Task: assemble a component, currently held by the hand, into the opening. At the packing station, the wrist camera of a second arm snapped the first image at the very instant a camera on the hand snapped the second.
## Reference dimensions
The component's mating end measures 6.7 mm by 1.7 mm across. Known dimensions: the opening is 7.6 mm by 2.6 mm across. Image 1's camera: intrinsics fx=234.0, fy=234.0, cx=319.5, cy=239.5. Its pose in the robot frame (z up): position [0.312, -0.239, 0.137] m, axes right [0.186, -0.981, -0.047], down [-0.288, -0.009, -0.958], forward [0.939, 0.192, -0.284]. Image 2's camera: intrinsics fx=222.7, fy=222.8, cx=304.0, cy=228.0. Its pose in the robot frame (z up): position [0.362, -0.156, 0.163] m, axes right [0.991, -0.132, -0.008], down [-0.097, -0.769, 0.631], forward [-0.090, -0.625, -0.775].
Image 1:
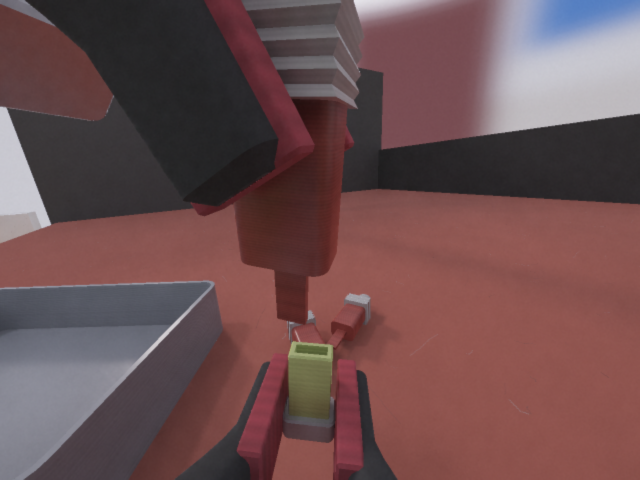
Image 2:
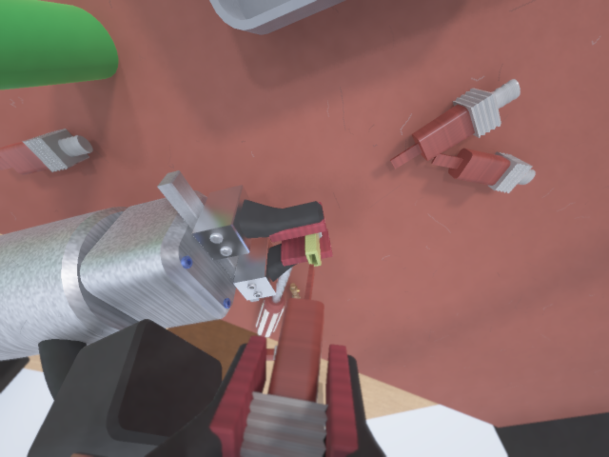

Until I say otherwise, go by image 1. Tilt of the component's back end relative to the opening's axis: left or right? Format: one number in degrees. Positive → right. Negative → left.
-1

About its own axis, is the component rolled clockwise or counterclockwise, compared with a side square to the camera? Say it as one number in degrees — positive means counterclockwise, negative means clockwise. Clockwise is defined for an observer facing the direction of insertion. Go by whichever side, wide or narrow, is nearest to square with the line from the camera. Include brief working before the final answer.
Across its tip, its midline runs from [278, 316] to [306, 322]
Square to the camera, that would run from [277, 320] to [307, 318]
So it's rolled about 22° clockwise
Final answer: -22

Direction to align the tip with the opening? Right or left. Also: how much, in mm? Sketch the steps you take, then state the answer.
Tip at [292, 319], opening at [311, 349]
Gap along the axis ≈ 7.7 mm
Pushed straight in, it lands at [292, 347]
Its miss has a component of 18.9 px left
Scale that way ≈ 4.3 px/mm
Offset = 18.9 / 4.3 = 4.4 mm
Final answer: 4.4 mm right

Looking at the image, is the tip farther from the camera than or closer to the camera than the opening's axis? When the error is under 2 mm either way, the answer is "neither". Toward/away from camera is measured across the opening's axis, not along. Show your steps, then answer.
Image 1: tip at [292, 319], opening at [311, 349]
Image 2: tip at [312, 268], opening at [313, 259]
Let g be the gap along the axis, d the offset away from image 1's camera, and s the offset to the right in image 1
s ≈ -4.4 mm
In image 1 it looks 6.1 mm out along the axis: 0.74 g + 0.67 d + 0.03 s = 6.1
In image 2 it looks -0.7 mm across the axis (right is positive): 0.95 d + 0.32 s = -0.7
Solving: g = 7.7 mm, d = 0.7 mm
Final answer: neither

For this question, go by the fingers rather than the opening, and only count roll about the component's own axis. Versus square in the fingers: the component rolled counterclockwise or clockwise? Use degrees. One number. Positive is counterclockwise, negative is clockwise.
+3

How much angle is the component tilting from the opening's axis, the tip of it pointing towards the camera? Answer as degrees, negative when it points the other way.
-9

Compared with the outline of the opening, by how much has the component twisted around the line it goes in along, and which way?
Clockwise, 10°.

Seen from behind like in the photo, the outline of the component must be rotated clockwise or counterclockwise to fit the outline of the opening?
counterclockwise

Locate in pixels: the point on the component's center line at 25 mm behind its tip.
[289, 213]

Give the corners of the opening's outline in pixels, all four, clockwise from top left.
[296, 344], [328, 347], [327, 355], [294, 352]

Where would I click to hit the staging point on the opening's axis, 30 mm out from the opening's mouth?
[314, 223]

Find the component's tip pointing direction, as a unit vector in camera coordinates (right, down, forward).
[-0.03, 0.90, 0.44]

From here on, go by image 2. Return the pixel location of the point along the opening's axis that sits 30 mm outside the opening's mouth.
[317, 331]

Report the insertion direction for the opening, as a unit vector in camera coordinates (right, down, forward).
[-0.01, -0.69, 0.72]

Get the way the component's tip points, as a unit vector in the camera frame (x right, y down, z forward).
[0.14, -0.72, 0.68]

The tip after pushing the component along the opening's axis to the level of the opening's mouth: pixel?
[311, 253]
